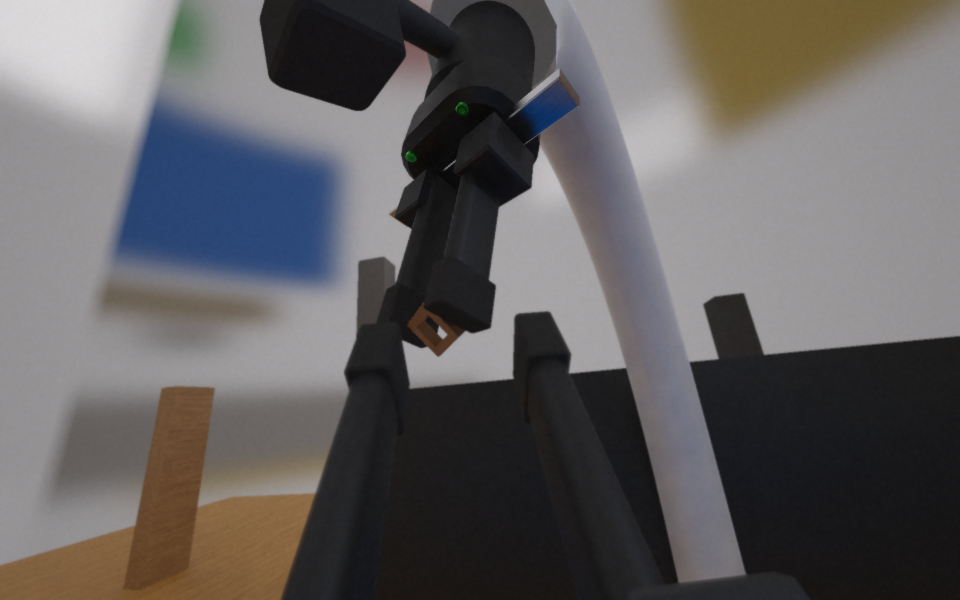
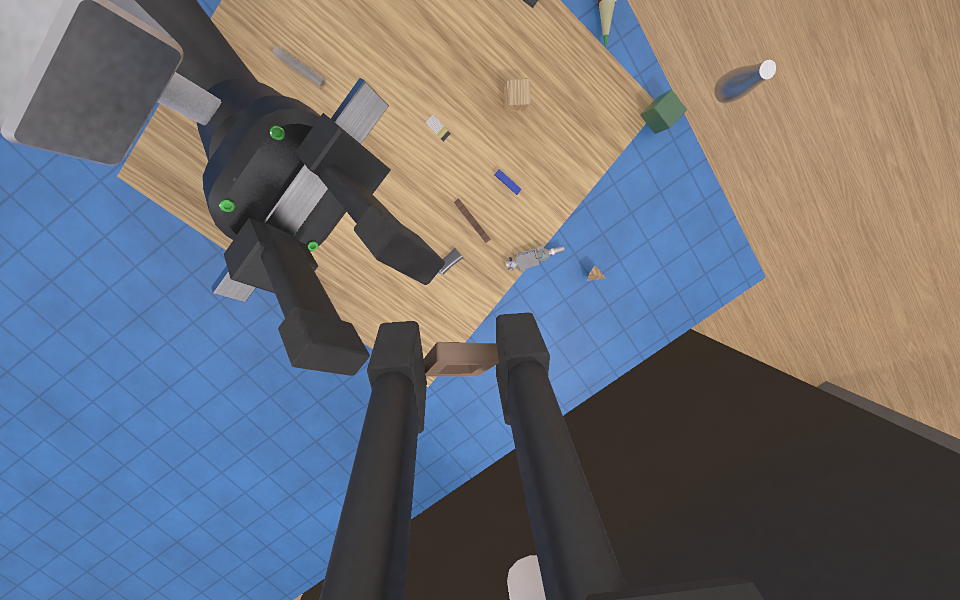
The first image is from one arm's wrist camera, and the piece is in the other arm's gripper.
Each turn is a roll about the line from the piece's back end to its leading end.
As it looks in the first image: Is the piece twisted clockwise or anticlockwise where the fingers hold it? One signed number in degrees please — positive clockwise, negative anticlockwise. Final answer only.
-19

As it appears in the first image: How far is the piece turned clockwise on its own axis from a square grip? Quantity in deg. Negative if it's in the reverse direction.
-19

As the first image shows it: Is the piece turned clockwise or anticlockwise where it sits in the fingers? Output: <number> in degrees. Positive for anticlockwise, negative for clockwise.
19
